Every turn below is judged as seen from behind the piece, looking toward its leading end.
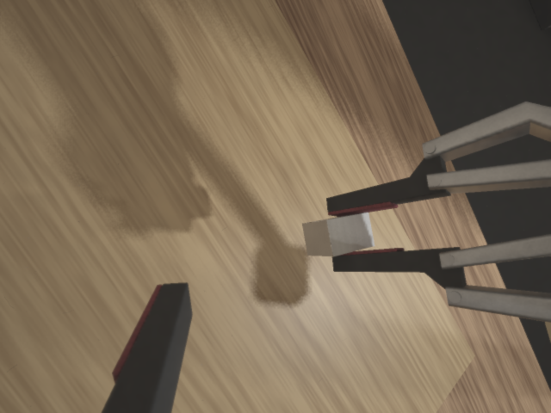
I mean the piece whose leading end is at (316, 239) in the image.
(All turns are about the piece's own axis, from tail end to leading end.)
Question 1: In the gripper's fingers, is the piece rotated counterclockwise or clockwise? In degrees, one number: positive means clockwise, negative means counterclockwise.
-4
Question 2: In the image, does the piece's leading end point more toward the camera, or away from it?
toward
